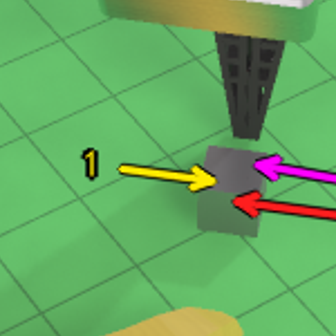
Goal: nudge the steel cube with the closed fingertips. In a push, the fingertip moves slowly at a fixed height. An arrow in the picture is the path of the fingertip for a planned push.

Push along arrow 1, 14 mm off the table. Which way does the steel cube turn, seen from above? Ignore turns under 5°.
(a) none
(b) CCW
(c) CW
a
